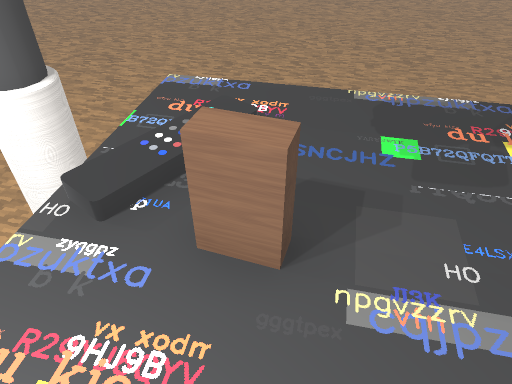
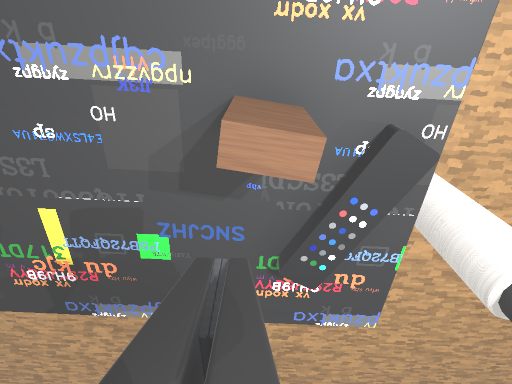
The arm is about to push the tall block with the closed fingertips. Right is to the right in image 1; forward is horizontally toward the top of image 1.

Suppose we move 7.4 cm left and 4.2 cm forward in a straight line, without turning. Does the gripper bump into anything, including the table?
No.
